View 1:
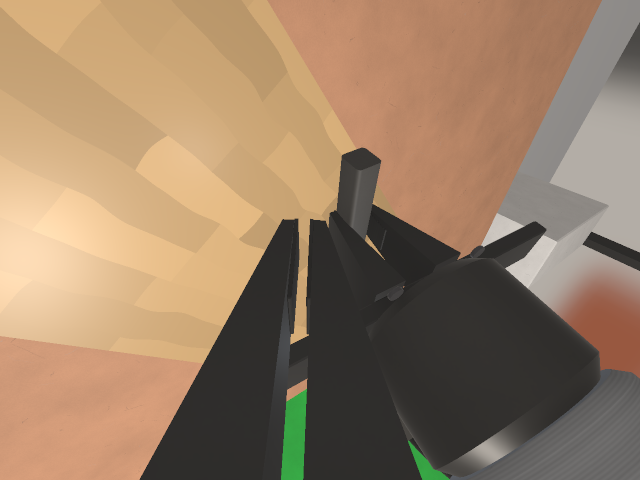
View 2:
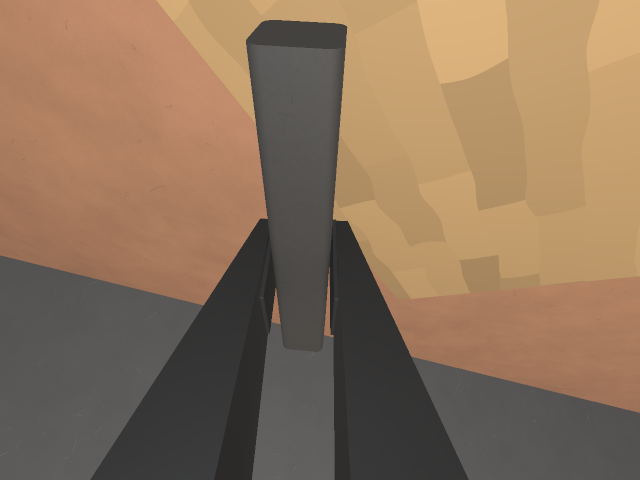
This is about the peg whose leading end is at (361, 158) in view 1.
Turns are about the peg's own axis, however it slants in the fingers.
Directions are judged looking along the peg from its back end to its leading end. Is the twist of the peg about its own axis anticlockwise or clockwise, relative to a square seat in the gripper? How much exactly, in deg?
clockwise, 5°
